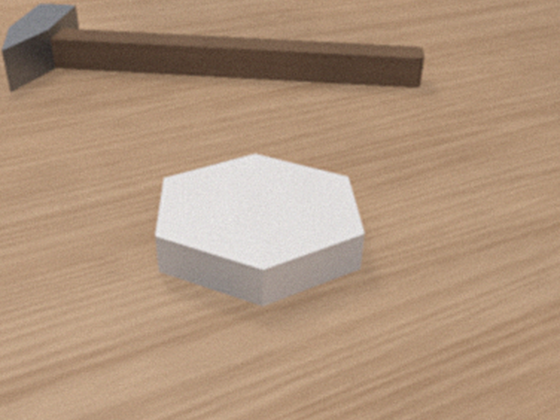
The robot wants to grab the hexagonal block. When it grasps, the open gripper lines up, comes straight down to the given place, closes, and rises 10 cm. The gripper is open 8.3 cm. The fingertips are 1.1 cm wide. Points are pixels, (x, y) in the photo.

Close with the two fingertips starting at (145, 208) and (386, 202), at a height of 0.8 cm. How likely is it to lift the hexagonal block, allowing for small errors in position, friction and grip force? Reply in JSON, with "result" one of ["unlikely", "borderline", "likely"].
{"result": "likely"}
